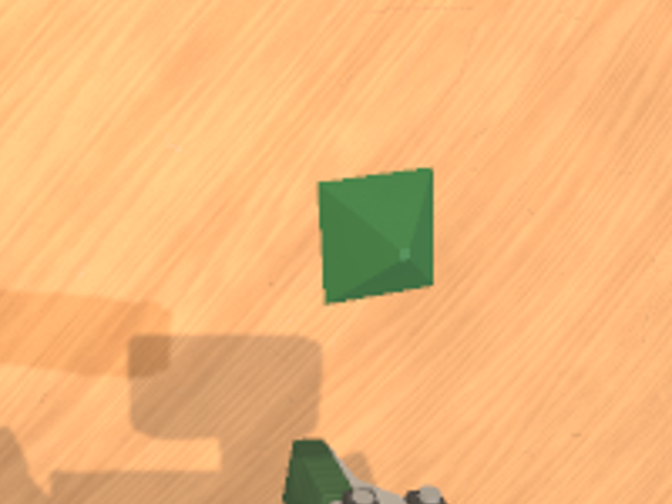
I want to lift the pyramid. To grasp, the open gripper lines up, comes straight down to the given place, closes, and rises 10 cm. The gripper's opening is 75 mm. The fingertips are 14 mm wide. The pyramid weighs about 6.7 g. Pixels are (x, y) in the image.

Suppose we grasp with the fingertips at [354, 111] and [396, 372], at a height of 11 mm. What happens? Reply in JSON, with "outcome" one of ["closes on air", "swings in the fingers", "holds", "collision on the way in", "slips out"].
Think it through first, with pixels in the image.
Way in: clear.
The fingers overlap it by 6 mm from their tips.
They meet a corner or a slope.
That's too steep for friction to hold.
Answer: {"outcome": "slips out"}
